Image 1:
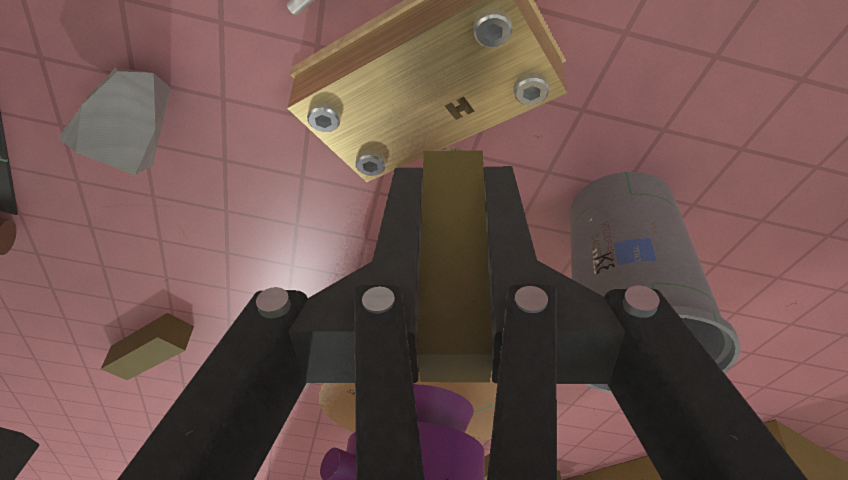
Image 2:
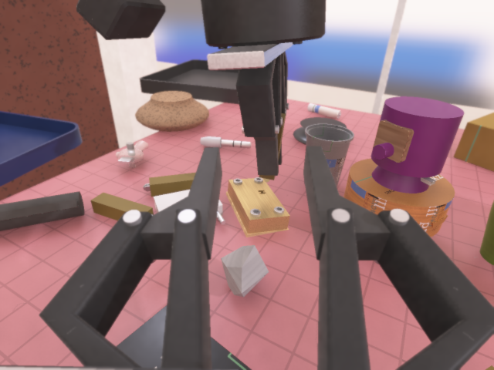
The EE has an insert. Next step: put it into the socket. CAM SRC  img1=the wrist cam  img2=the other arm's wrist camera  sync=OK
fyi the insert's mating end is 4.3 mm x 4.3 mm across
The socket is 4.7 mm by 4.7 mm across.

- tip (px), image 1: [453, 151]
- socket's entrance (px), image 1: [459, 108]
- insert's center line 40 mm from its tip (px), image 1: [454, 328]
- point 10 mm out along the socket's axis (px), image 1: [460, 142]
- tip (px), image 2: [266, 181]
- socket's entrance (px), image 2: [262, 192]
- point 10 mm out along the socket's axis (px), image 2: [263, 179]
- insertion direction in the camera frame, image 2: [-0.10, 0.87, 0.49]
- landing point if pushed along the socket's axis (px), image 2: [265, 193]
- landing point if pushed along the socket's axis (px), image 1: [452, 117]

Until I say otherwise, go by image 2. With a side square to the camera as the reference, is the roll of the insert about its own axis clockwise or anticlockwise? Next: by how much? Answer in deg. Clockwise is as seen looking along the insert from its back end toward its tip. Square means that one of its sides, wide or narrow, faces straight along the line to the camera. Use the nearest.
Unclear from this view: somewhere between 20° clockwise and 55° anticlockwise. A closer look or another angle would help.

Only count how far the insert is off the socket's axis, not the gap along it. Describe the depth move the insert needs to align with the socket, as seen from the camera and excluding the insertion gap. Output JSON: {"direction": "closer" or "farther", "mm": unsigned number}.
{"direction": "farther", "mm": 2}

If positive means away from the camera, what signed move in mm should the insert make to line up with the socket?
+2 mm

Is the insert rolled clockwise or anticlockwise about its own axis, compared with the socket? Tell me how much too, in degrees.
clockwise, 31°

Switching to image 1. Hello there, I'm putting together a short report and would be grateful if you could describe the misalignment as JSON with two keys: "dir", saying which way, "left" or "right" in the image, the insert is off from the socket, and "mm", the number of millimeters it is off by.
{"dir": "left", "mm": 1}

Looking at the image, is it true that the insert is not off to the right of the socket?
Yes
